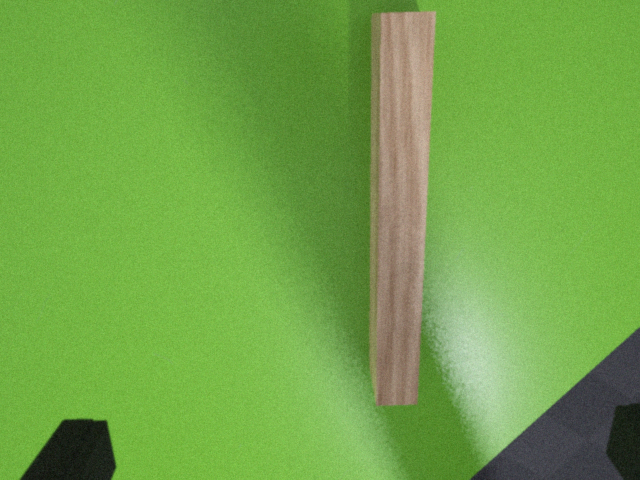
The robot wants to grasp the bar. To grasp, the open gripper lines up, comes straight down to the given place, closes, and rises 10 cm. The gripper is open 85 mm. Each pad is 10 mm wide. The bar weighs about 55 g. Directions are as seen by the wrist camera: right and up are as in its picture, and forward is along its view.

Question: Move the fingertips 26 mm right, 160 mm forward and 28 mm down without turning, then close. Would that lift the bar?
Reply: Yes.

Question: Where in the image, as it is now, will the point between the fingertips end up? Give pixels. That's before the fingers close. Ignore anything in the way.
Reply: (392, 373)

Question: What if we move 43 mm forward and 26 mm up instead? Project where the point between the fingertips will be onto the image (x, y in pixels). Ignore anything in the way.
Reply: (347, 270)

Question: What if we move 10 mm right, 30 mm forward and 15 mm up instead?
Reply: (398, 321)

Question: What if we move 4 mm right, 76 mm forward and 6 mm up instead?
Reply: (357, 330)

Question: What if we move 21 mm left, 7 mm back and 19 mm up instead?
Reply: (230, 333)

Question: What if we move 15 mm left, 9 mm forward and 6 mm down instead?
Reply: (279, 449)
